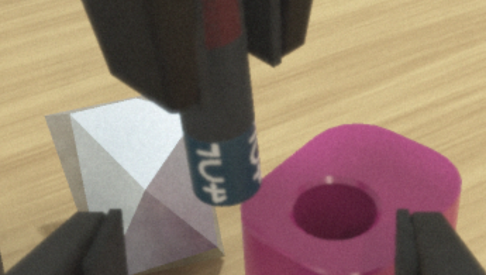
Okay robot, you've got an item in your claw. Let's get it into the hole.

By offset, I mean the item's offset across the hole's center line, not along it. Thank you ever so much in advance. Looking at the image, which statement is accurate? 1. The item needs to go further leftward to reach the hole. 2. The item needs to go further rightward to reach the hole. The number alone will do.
2
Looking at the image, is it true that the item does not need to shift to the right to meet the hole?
No
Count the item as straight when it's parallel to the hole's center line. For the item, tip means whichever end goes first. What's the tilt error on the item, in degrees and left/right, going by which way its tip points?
2° right
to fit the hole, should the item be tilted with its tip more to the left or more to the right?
left
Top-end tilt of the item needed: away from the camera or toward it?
The top end needs tilting 2° away from the camera.
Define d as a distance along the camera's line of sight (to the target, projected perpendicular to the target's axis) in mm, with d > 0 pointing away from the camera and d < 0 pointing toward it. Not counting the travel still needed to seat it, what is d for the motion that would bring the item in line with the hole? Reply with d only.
0.6
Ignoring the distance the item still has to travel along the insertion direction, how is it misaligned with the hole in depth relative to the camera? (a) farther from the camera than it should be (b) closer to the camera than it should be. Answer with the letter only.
b
